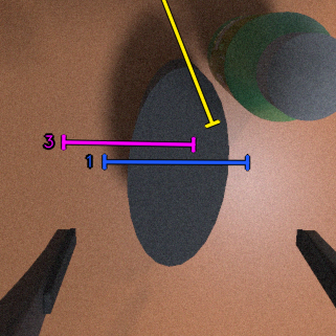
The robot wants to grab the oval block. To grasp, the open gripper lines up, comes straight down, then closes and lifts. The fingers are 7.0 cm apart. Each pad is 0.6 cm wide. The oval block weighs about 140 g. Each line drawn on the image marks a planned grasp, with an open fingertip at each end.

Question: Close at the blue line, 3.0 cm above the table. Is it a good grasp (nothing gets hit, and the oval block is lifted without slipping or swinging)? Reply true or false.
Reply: true
